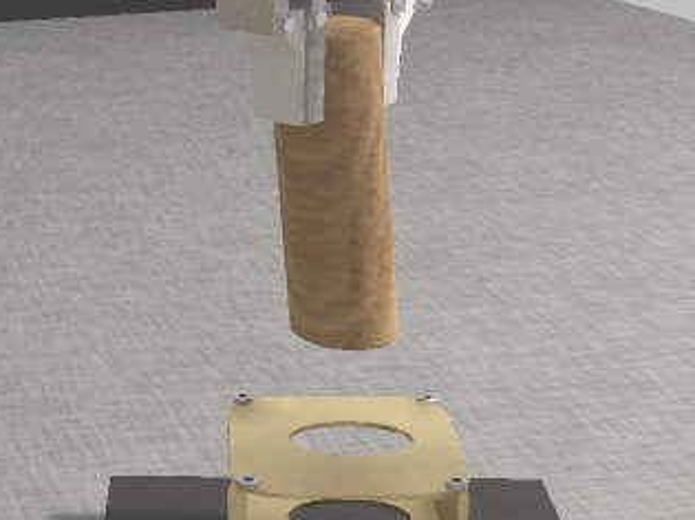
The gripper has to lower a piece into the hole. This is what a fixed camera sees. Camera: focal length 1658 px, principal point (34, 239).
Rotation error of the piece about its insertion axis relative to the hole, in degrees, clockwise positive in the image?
+41
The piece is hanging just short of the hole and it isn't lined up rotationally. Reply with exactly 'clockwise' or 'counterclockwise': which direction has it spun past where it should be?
clockwise
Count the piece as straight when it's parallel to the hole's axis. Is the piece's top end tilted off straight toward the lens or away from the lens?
Toward the lens, 4 degrees.
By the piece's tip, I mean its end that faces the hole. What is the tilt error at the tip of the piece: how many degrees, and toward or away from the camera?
4° away from the camera
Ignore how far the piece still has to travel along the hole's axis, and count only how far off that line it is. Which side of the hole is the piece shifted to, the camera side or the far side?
The far side, 23.1 mm.
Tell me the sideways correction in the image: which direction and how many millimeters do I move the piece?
Right, 2.8 mm
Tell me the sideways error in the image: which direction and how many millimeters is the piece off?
Left, 2.8 mm
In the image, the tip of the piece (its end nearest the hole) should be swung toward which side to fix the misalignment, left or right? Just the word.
left
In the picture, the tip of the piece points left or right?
right
